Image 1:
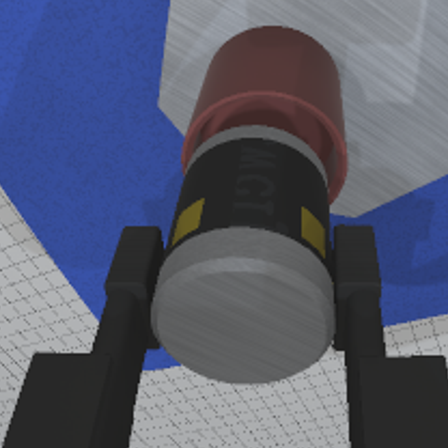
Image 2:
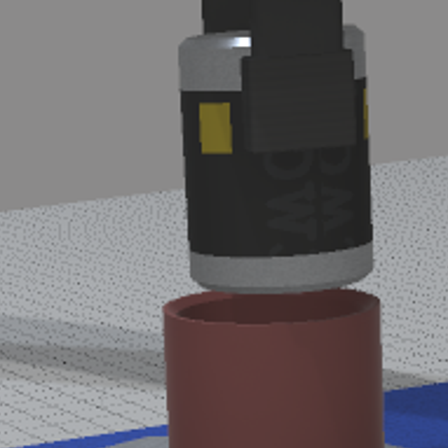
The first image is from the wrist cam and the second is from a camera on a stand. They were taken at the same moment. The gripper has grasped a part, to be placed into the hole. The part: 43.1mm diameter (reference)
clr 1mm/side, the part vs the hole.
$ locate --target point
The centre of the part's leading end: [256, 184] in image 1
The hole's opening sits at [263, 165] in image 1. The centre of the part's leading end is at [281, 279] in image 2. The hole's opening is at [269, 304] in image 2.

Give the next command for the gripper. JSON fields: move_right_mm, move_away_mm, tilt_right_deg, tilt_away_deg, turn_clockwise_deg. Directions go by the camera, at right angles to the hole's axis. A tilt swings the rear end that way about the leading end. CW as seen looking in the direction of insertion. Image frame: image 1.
{"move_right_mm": 1.8, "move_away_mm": -2.8, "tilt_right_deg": 0, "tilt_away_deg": 1, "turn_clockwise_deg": 0}

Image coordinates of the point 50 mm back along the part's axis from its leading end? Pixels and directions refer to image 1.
[244, 302]

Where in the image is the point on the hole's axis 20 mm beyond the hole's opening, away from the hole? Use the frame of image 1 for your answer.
[259, 204]

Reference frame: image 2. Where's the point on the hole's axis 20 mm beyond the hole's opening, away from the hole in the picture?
[266, 223]

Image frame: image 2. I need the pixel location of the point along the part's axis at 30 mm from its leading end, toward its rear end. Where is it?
[275, 157]

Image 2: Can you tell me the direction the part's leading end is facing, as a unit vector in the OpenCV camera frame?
[0.09, 0.98, 0.16]

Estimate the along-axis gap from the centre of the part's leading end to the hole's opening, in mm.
6 mm

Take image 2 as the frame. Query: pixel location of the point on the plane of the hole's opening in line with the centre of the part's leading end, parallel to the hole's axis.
[282, 304]

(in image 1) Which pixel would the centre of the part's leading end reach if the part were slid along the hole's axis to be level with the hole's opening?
[257, 172]
